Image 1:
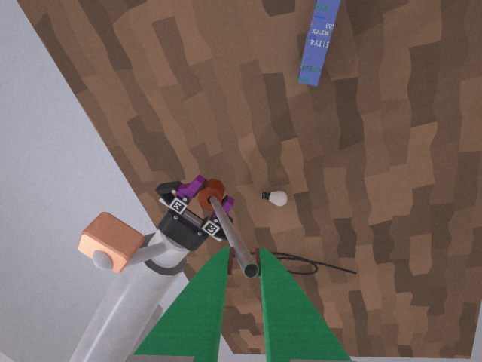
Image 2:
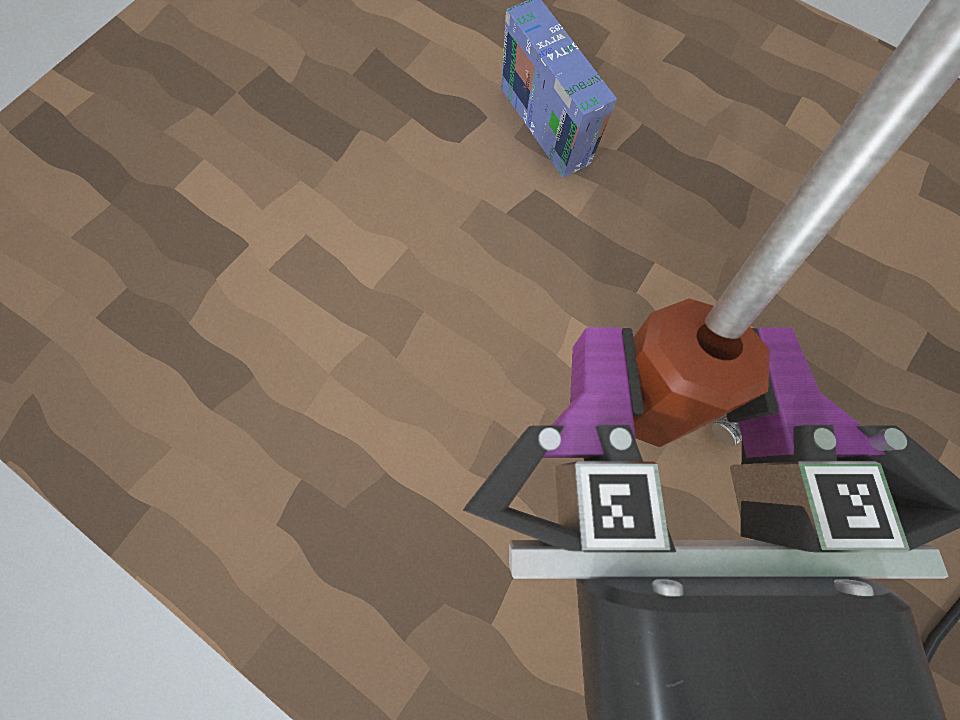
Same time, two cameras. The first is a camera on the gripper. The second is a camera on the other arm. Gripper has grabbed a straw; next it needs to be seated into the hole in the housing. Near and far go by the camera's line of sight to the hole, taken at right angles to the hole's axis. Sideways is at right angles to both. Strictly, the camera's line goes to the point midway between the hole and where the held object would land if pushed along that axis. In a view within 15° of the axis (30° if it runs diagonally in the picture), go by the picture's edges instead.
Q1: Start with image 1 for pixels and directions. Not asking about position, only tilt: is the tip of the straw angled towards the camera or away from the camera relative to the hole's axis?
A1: Away
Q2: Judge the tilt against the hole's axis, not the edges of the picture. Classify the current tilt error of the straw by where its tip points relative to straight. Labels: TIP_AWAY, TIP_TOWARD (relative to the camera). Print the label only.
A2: TIP_AWAY
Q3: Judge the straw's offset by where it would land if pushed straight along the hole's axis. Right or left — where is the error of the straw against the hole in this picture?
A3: Right
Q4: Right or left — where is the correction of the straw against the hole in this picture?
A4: Left
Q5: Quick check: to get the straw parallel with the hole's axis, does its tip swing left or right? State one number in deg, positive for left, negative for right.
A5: -10
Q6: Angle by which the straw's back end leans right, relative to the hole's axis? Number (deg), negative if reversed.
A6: +10
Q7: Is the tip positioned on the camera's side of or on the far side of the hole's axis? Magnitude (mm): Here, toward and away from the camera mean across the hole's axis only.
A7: Camera's side, 2.4 mm
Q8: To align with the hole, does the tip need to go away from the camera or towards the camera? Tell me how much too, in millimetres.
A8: Away, 2.4 mm
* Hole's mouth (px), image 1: [211, 200]
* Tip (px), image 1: [213, 199]
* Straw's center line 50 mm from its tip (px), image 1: [219, 211]
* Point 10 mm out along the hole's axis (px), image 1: [210, 204]
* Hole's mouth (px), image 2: [719, 340]
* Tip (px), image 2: [723, 326]
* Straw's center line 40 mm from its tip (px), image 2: [888, 112]
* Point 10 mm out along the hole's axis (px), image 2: [749, 315]
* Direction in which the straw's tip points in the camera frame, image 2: [-0.09, 0.69, 0.72]
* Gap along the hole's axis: 1.7 mm
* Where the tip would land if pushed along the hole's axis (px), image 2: [718, 330]
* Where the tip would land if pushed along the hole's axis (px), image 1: [213, 198]
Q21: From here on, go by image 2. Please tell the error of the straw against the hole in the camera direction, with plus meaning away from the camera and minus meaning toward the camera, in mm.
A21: +2.1 mm
